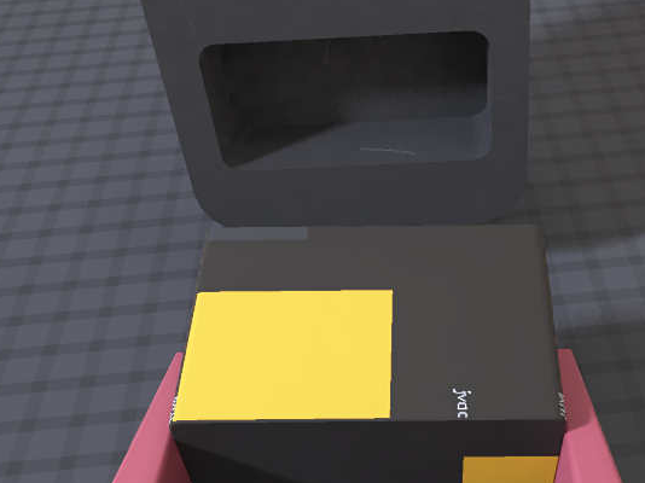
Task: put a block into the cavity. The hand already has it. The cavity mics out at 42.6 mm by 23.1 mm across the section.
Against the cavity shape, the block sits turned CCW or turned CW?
CW

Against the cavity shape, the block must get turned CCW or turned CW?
CCW

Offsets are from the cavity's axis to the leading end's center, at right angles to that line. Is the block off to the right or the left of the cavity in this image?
The right

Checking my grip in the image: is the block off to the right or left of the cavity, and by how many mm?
Right, 5.4 mm

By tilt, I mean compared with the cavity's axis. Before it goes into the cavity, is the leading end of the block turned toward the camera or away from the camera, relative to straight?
toward

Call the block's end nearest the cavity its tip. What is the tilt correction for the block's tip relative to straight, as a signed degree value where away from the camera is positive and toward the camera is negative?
+7°

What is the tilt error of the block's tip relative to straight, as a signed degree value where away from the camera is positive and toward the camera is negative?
-7°

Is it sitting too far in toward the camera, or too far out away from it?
Too far out away from it

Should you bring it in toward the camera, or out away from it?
In toward the camera
